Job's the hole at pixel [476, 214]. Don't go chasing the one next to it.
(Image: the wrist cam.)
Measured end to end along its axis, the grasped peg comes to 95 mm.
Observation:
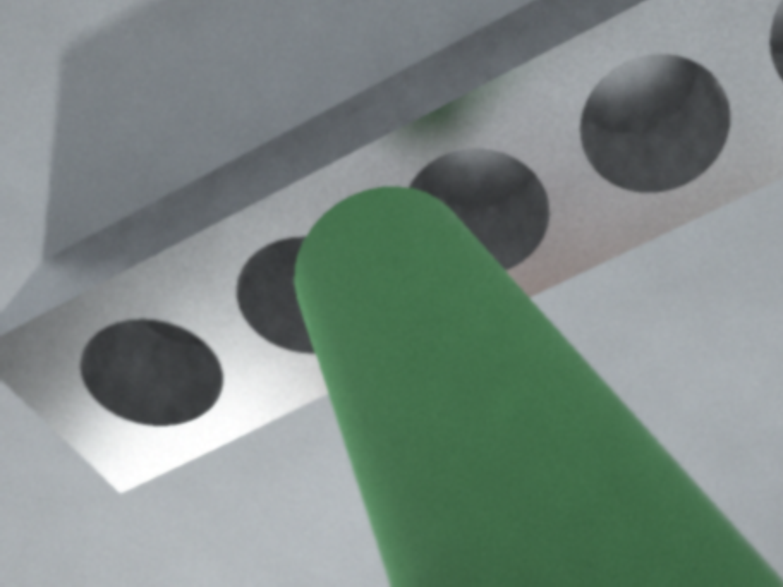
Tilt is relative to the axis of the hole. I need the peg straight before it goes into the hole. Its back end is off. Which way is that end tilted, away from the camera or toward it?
Toward the camera.
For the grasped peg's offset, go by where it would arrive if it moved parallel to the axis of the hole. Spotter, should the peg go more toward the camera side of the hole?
No
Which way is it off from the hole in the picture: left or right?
Left
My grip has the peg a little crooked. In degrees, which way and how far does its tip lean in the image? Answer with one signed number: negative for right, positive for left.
17°
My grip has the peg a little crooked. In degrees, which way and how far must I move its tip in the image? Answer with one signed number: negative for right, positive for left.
-17°
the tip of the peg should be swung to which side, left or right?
right
